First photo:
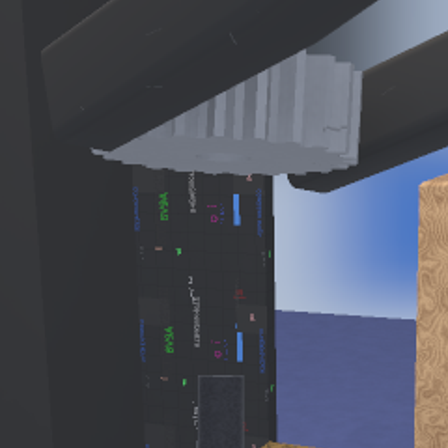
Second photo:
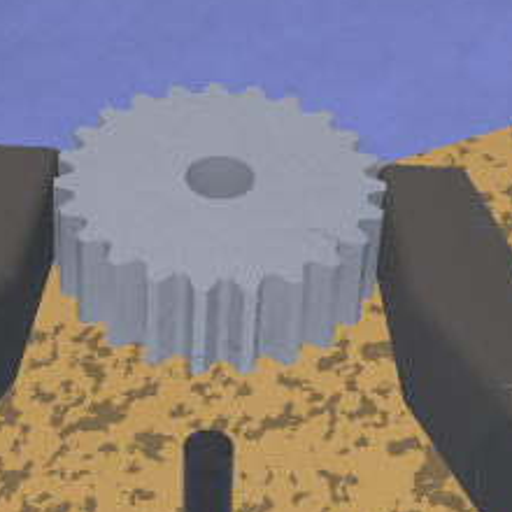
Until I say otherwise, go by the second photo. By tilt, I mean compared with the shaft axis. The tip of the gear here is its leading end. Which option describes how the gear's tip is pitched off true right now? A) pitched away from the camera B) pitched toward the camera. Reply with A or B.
A

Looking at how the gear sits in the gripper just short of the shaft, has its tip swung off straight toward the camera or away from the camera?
Its tip has swung 2° away from the camera.
